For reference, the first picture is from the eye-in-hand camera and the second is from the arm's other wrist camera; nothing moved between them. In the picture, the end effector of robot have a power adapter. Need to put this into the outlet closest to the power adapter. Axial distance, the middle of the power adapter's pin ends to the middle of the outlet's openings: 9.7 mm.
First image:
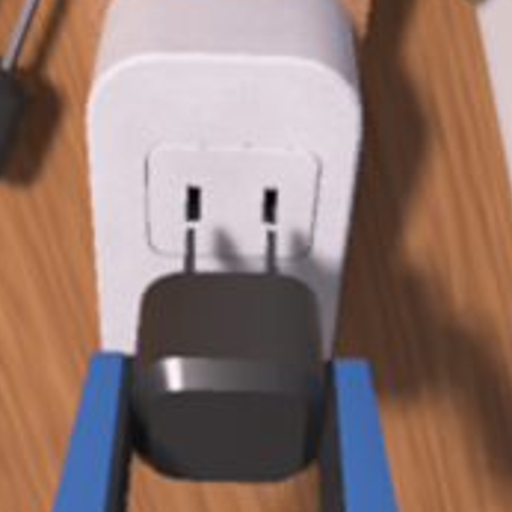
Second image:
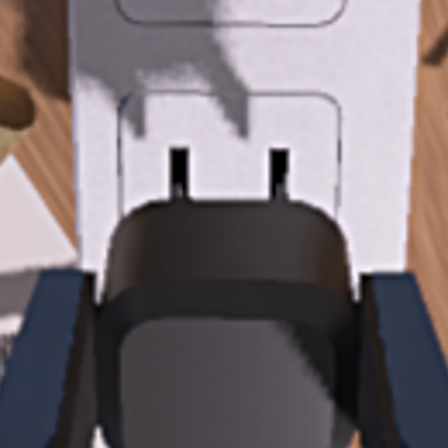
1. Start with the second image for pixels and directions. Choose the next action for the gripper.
It's lined up and straight, so push it straight in.
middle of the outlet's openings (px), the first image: [231, 205]
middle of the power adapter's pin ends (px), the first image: [230, 243]
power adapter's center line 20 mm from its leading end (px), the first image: [228, 328]
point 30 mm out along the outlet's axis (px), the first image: [228, 328]
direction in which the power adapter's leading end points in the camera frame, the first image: [0.02, -0.71, 0.70]
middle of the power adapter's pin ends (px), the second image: [228, 206]
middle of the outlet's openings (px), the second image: [228, 172]
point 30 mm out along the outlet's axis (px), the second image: [228, 292]
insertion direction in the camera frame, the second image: [-0.03, -0.29, 0.96]
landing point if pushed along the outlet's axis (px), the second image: [228, 171]
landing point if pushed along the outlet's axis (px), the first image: [231, 206]
